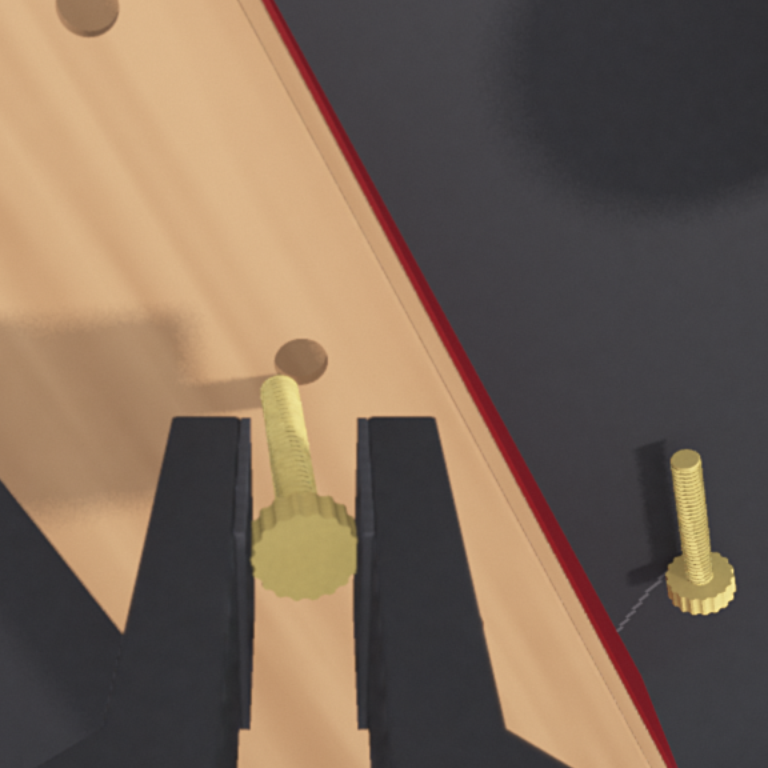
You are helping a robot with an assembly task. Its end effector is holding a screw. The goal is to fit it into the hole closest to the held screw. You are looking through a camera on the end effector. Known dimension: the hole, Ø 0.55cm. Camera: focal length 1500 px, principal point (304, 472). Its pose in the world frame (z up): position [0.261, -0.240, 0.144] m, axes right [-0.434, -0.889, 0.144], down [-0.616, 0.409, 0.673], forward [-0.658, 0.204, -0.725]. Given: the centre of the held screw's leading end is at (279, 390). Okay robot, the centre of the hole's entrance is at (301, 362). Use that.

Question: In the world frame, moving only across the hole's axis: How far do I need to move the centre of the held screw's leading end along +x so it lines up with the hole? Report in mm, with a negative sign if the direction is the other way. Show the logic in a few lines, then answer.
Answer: Move right ≈ 2.6 mm, along [-0.35, -0.93, 0.06]
Move to the far side ≈ -2.9 mm, along [-0.92, 0.36, 0.14]
x: 2.6 × -0.35 + -2.9 × -0.92 = 1.8 mm
Answer: 1.8
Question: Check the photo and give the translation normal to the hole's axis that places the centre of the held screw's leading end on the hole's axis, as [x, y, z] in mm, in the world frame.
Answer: [1.8, -3.4, -0.3]
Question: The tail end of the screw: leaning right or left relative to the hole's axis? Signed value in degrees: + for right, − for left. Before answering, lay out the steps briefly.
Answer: Tip at (279, 390)
20 mm back along its center line: (297, 506)
If it were straight, that would be at (292, 506)
The difference has a component of 5.1 px right
At about 11.03 px/mm, that's 5.1 / 11.03 = 0.5 mm
Its tail end leans asin(0.5 / 20) = 1° that way, so its tip points left
Answer: 1
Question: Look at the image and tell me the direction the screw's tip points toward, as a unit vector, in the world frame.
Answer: [-0.14, 0.02, -0.99]
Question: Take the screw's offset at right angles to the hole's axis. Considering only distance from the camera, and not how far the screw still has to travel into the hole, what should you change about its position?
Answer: Move it closer to the camera
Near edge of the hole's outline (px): (298, 338)
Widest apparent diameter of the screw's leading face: 38 px
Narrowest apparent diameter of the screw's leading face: 32 px
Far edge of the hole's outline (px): (303, 384)
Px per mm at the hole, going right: 9.9
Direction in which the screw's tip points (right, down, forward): [-0.10, -0.57, 0.82]
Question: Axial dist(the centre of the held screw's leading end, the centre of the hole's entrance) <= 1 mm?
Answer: Yes
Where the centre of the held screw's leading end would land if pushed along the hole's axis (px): (279, 389)
